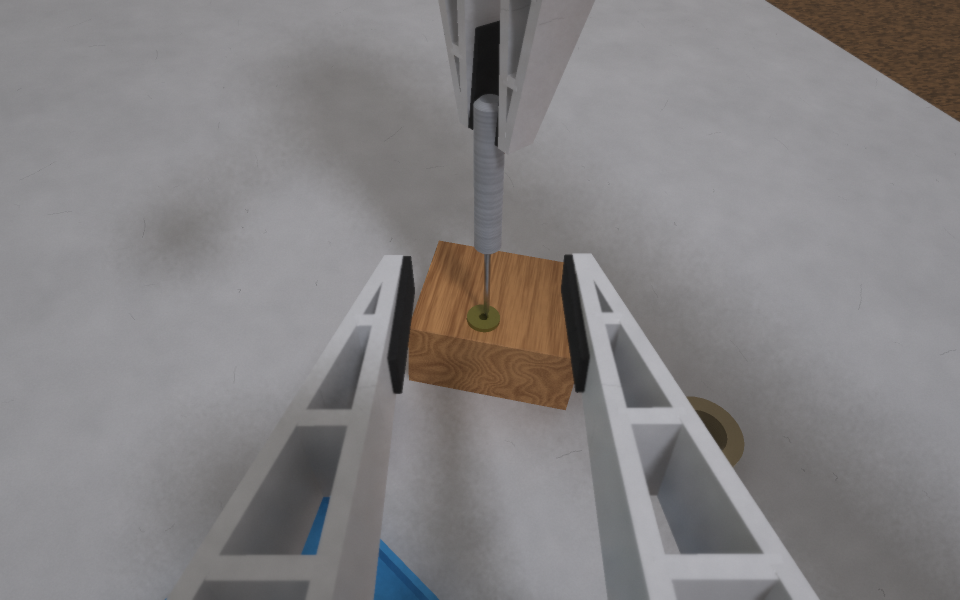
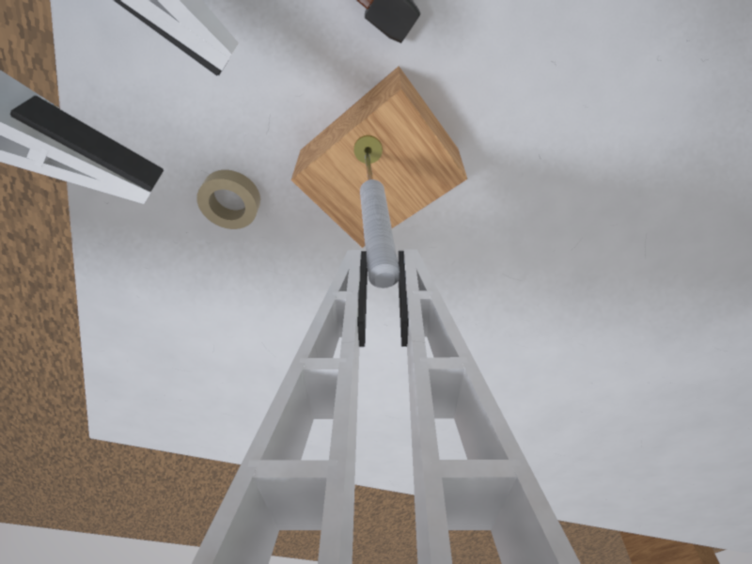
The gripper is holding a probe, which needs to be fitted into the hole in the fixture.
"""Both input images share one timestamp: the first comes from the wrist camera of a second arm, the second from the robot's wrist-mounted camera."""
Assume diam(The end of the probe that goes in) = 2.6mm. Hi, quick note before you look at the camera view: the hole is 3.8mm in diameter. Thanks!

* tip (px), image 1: [486, 316]
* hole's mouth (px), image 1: [483, 316]
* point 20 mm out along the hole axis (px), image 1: [487, 283]
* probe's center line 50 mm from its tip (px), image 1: [488, 222]
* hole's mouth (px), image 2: [368, 150]
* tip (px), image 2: [366, 152]
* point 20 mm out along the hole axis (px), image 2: [367, 169]
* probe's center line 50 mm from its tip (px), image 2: [374, 203]
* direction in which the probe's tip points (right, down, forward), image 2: [-0.08, -0.66, 0.75]
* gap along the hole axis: 0 mm
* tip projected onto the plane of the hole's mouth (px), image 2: [366, 152]
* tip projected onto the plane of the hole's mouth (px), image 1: [486, 316]

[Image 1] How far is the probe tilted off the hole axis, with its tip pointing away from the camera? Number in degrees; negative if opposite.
-3

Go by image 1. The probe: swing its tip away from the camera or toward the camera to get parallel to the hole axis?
away

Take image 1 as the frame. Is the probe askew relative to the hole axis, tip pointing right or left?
right

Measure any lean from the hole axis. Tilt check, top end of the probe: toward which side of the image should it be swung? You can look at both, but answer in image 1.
Right
